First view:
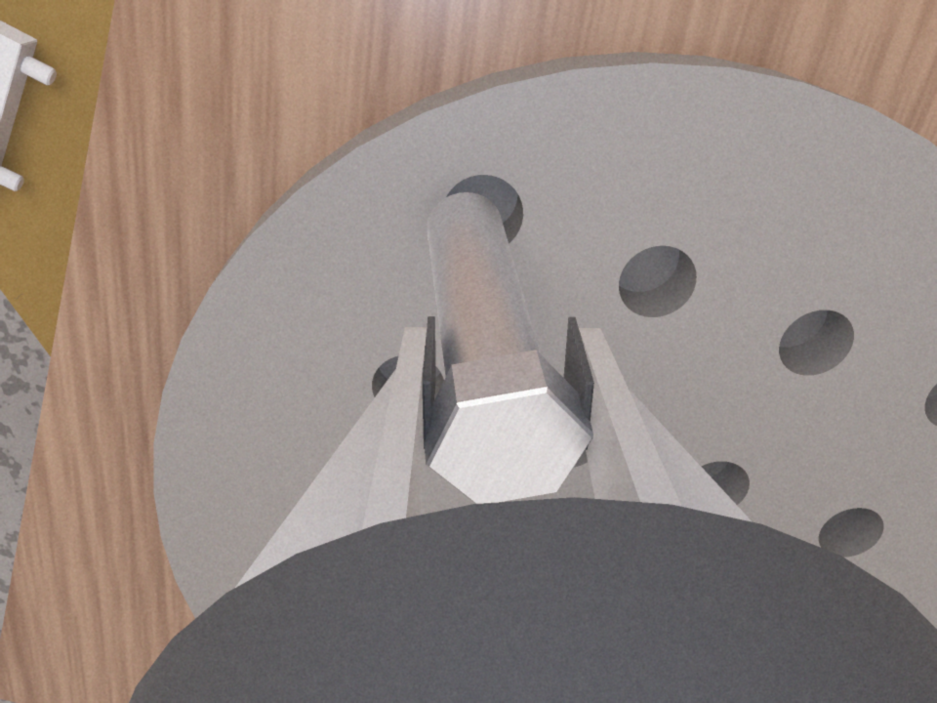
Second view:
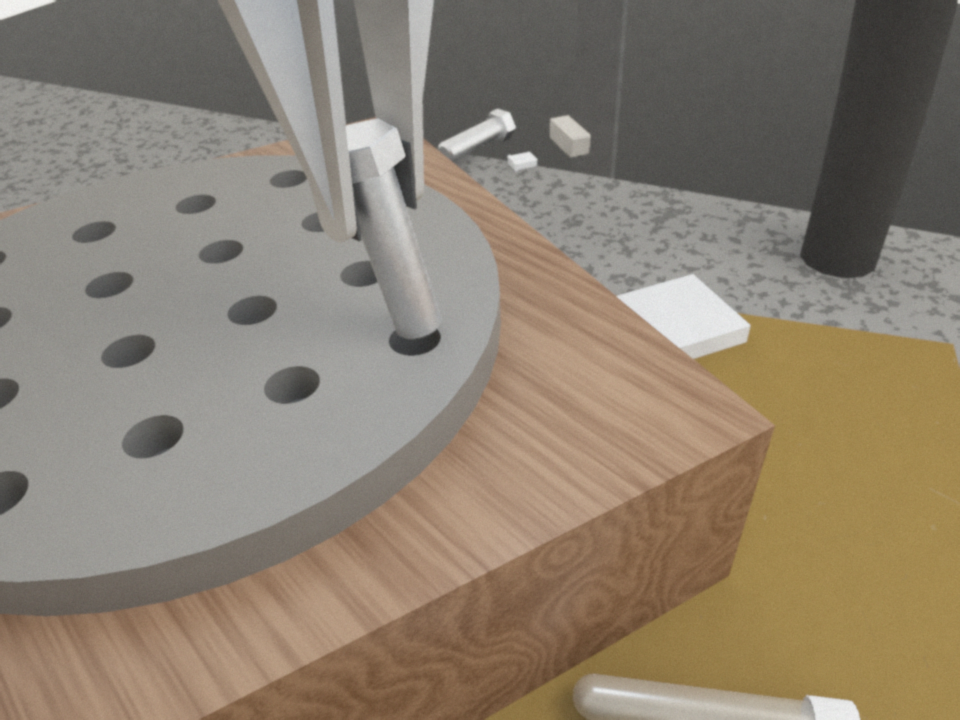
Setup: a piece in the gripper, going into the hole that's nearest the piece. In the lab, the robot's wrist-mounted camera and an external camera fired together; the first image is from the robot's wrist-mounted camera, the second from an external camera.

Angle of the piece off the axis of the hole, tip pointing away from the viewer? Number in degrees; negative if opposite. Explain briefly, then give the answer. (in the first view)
Tip at (463, 222)
50 mm back along its center line: (492, 361)
If it were straight, that would be at (470, 321)
The difference has a component of 44.9 px away from the viewer
At about 5.18 px/mm, that's 44.9 / 5.18 = 8.7 mm
Its rear end leans asin(8.7 / 50) = 10° that way, so its tip points toward the viewer
Answer: -10
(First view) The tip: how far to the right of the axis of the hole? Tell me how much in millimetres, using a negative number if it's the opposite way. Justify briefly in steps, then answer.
Tip at (463, 222), hole at (482, 215)
Gap along the axis ≈ 1.3 mm
Pushed straight in, it lands at (463, 220)
Its miss has a component of 19.7 px to the left
Scale that way ≈ 4.43 px/mm
Offset = 19.7 / 4.43 = 4.4 mm
Answer: -4.4
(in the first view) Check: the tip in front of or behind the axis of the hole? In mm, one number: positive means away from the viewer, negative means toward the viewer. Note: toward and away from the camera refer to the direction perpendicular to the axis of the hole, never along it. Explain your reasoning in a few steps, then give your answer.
The first view: tip at (463, 222), hole at (482, 215)
The second view: tip at (420, 328), hole at (414, 338)
Let g be the gap along the axis, d the offset away from the first view's camera, and s the offset to the right in the first view
s ≈ -4.4 mm
In the first view it looks 1.0 mm out along the axis: 0.32 g + 0.95 d + 0.04 s = 1.0
In the second view it looks 3.4 mm out along the axis: 0.78 g + 0.42 d - 0.47 s = 3.4
Solving: g = 1.3 mm, d = 0.8 mm
Answer: 0.8
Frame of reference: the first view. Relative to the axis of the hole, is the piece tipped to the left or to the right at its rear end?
Right
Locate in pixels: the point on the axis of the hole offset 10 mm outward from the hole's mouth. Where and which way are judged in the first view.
(484, 230)
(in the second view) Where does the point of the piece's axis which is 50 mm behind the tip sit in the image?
(376, 202)
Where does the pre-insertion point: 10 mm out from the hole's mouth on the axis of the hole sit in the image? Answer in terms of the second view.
(411, 316)
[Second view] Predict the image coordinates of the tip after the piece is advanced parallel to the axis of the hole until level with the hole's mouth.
(420, 331)
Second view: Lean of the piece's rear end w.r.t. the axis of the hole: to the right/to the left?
Left
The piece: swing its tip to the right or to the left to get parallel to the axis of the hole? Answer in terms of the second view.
Left
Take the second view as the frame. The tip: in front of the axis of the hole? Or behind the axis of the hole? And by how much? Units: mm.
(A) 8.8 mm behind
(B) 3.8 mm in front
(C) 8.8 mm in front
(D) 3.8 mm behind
D
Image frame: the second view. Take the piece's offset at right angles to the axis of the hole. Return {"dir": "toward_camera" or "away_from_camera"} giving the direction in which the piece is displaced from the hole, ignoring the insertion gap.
{"dir": "away_from_camera"}
